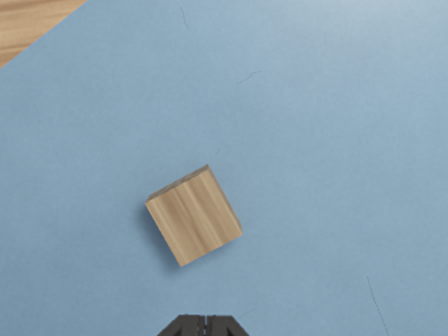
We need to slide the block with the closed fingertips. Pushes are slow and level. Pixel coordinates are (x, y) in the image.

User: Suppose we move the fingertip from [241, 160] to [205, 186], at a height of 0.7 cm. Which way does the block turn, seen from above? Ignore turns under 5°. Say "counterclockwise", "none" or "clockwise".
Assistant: counterclockwise
